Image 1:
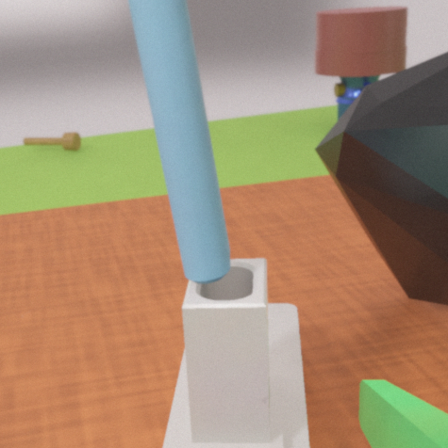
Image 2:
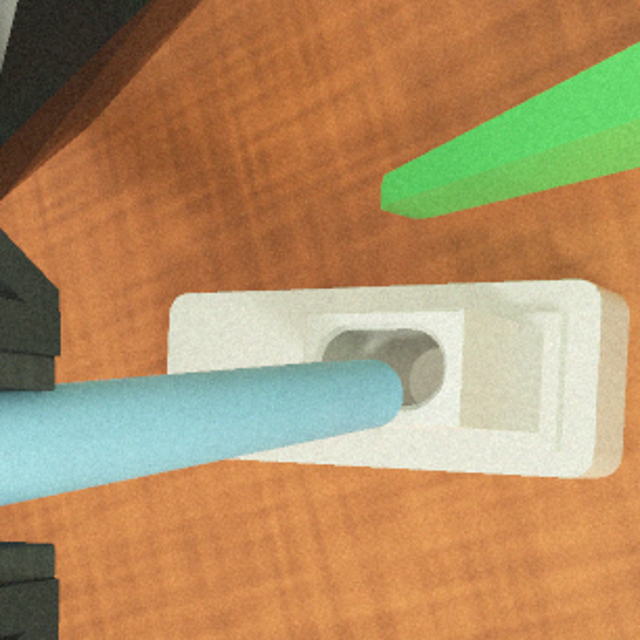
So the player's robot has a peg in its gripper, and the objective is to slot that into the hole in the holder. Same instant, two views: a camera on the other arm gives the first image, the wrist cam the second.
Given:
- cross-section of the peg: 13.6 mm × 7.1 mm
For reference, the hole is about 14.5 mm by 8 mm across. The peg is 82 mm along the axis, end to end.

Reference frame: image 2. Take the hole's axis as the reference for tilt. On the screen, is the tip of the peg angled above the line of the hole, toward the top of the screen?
Yes
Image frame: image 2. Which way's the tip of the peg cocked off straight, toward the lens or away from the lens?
Away
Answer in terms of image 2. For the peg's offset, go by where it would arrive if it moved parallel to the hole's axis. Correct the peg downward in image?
No
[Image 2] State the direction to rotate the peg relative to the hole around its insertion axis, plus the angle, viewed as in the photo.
clockwise, 2.8°
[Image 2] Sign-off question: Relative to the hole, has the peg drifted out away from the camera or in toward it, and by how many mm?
Out away from the camera, 2.7 mm
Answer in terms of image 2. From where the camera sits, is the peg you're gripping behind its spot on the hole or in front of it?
Behind
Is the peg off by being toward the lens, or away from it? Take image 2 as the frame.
Away from the lens, 2.7 mm.
